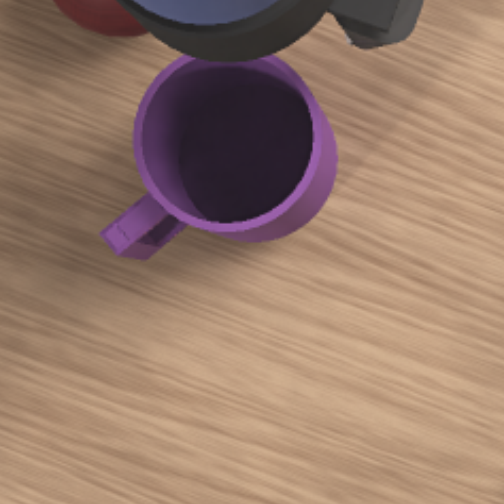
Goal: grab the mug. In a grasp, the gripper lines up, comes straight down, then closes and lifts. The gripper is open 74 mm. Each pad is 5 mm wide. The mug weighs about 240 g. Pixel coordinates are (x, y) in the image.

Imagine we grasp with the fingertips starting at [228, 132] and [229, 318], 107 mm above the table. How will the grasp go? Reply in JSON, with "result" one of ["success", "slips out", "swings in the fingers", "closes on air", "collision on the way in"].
{"result": "closes on air"}
